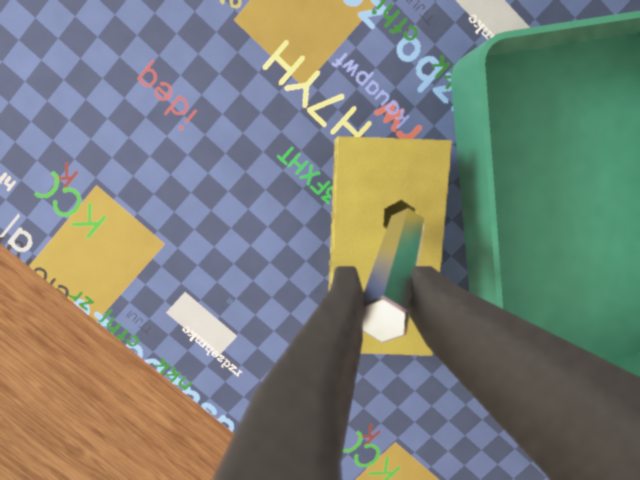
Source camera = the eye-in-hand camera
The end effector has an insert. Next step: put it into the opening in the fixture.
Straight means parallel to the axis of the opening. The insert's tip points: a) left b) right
b
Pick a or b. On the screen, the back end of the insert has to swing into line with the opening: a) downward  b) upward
b
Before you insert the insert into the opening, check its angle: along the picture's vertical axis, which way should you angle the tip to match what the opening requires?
Down
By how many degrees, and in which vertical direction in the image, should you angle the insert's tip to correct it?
13° down
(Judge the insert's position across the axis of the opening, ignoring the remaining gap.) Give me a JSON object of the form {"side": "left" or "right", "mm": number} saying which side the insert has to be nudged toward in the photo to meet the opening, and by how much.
{"side": "left", "mm": 1.1}
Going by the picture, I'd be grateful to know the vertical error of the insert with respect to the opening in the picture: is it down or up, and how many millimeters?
Down, 1.1 mm
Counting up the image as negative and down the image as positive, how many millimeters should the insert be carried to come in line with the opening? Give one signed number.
-1.1 mm
